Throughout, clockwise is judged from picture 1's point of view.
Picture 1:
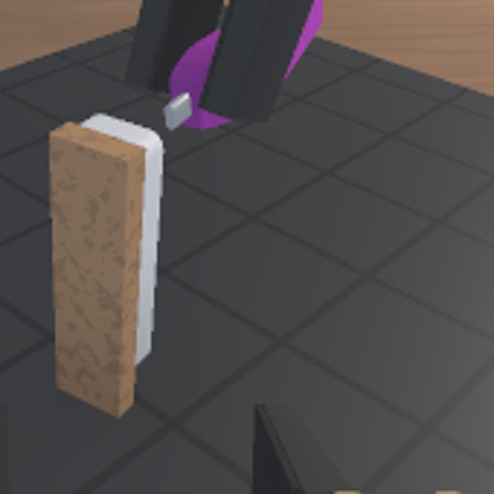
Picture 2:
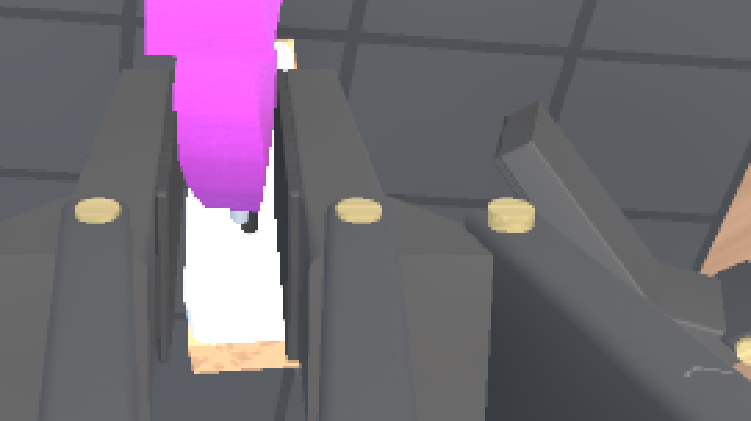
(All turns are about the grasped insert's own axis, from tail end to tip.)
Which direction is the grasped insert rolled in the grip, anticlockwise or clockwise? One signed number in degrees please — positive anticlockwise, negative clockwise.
8

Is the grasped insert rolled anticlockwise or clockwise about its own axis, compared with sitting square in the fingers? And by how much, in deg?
anticlockwise, 8°
